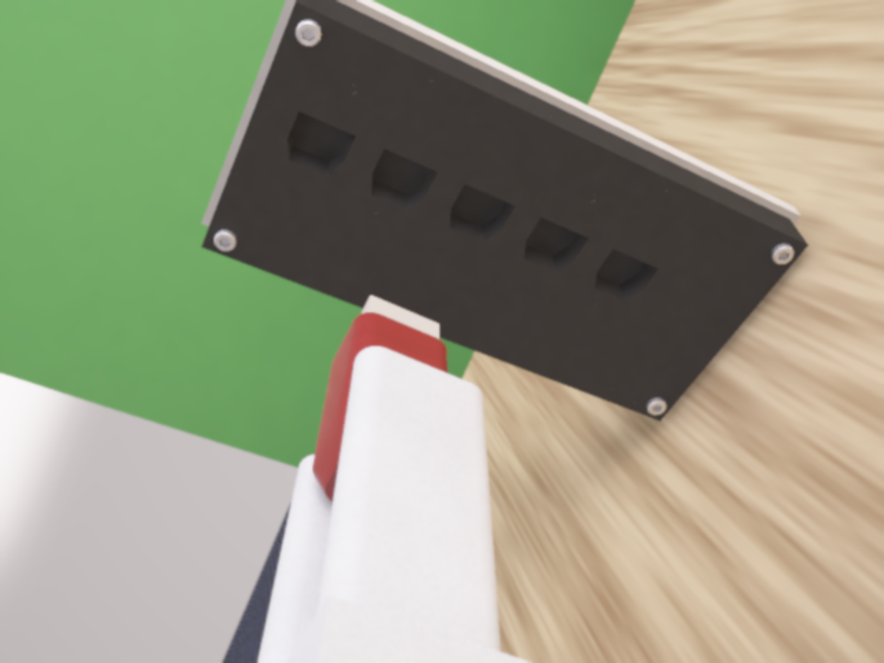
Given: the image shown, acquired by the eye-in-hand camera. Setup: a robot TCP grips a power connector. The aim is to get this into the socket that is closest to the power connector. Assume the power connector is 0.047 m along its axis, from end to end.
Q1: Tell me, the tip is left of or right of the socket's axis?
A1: left

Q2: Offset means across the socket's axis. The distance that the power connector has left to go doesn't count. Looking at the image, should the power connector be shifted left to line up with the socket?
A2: No

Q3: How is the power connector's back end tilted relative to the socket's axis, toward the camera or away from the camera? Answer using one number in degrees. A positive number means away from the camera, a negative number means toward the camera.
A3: -5.0

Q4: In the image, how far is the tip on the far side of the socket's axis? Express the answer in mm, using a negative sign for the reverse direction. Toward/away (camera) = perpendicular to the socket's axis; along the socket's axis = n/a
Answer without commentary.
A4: -1

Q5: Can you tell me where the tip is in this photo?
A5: (391, 334)

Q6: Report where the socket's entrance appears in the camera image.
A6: (400, 181)

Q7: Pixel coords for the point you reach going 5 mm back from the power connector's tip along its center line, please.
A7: (390, 347)

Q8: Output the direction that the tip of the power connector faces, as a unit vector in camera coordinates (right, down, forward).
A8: [0.00, -0.52, 0.85]

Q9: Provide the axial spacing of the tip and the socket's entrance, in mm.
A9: 71 mm

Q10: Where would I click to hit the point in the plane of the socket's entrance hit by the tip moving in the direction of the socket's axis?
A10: (395, 179)
